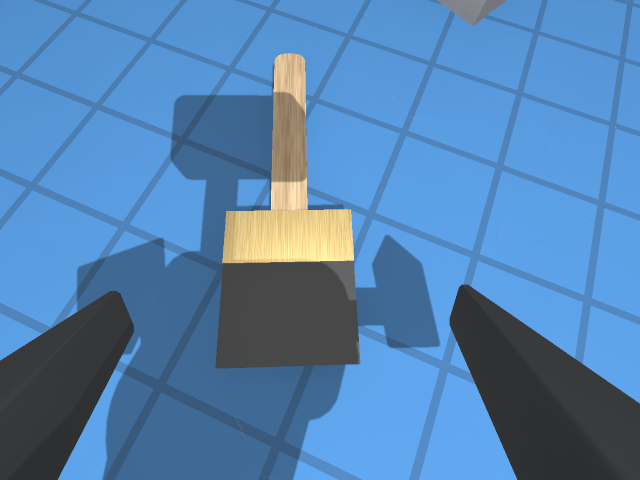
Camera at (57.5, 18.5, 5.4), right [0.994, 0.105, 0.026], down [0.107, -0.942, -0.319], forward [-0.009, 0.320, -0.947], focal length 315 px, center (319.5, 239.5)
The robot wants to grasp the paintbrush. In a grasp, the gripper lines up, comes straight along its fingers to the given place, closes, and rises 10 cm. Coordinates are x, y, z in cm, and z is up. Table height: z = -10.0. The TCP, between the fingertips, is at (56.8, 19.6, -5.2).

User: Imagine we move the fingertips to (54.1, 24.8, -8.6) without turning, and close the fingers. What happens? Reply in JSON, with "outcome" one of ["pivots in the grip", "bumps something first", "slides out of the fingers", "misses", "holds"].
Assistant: {"outcome": "holds"}
